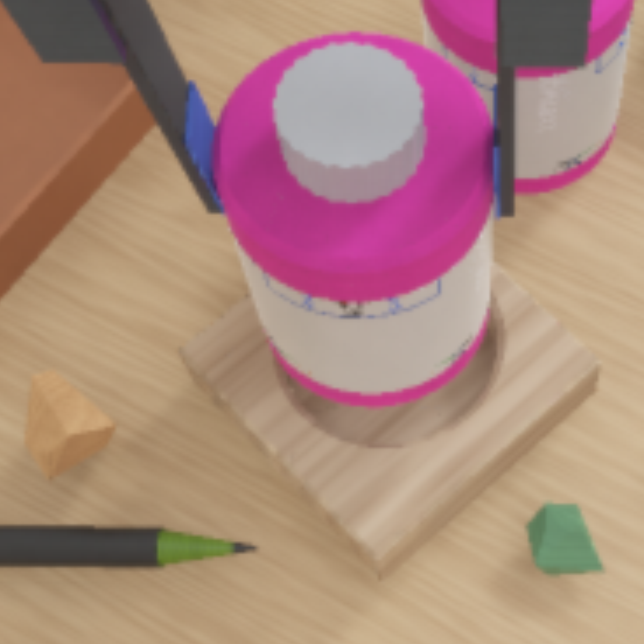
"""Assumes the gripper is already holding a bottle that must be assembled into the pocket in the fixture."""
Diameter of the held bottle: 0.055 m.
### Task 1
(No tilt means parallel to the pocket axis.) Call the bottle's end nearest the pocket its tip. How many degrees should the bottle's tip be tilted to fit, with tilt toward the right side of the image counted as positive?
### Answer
2°
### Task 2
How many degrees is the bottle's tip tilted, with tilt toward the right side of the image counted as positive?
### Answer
-2°
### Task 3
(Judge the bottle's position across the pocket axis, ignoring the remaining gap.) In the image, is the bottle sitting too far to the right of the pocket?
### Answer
No
